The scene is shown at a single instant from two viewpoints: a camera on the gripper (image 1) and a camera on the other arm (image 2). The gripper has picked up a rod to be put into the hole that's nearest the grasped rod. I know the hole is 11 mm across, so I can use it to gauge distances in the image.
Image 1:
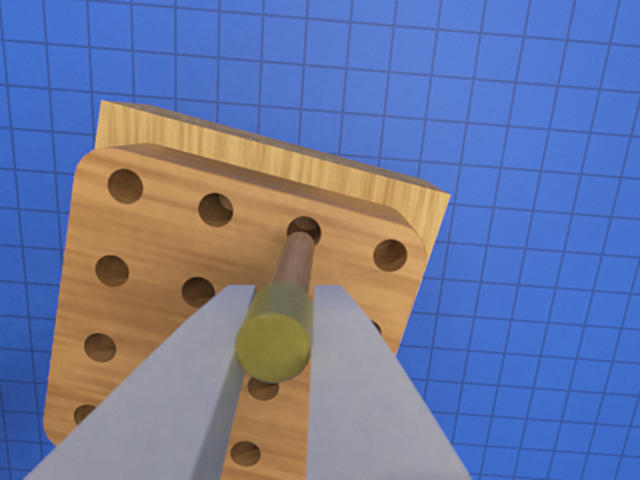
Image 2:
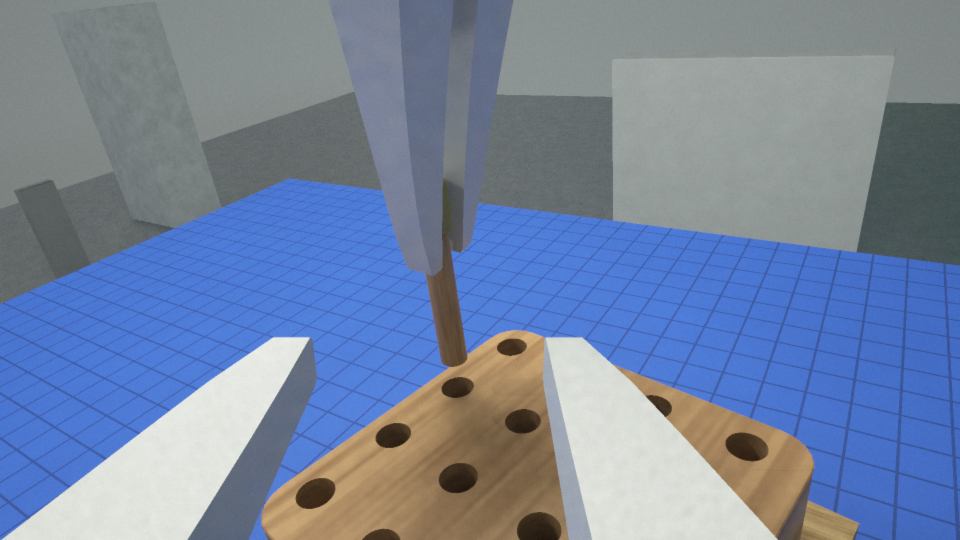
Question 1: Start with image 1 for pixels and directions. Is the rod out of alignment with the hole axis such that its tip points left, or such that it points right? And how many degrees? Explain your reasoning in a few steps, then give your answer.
Tip at (299, 246)
50 mm back along its center line: (279, 321)
If it were straight, that would be at (282, 322)
The difference has a component of 2.9 px left
At about 5.63 px/mm, that's 2.9 / 5.63 = 0.5 mm
Its rear end leans asin(0.5 / 50) = 1° that way, so its tip points right
So: right, 1 degree
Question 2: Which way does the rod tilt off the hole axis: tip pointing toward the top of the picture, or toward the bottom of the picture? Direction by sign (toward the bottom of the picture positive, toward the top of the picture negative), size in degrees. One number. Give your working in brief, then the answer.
Tip at (299, 246)
50 mm back along its center line: (279, 321)
If it were straight, that would be at (282, 322)
The difference has a component of 1.7 px toward the top of the picture
At about 5.19 px/mm, that's 1.7 / 5.19 = 0.3 mm
Its rear end leans asin(0.3 / 50) = 0° that way
So: 0
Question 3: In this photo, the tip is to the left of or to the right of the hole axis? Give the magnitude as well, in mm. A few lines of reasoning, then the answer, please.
Tip at (299, 246), hole at (304, 233)
Gap along the axis ≈ 12.4 mm
Pushed straight in, it lands at (302, 235)
Its miss has a component of 2.1 px left
Scale that way ≈ 3.19 px/mm
Offset = 2.1 / 3.19 = 0.7 mm
So: left, 0.7 mm
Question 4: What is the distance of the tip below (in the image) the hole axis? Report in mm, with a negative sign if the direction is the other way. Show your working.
Tip at (299, 246), hole at (304, 233)
Gap along the axis ≈ 12.4 mm
Pushed straight in, it lands at (302, 235)
Its miss has a component of 2.7 px toward the bottom of the picture
Scale that way ≈ 3.09 px/mm
Offset = 2.7 / 3.09 = 0.9 mm
So: 0.9
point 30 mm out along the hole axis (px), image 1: (298, 262)
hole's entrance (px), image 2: (457, 387)
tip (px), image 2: (454, 358)
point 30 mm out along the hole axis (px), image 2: (445, 310)
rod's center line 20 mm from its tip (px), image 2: (445, 306)
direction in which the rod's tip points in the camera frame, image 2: [0.12, 0.88, 0.46]
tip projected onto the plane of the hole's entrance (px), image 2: (458, 389)
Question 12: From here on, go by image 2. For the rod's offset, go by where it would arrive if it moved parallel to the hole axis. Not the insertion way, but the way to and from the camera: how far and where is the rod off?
1.0 mm too close to the camera
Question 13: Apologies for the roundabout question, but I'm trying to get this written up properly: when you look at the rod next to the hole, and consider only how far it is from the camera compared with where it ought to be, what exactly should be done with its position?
Move it farther from the camera
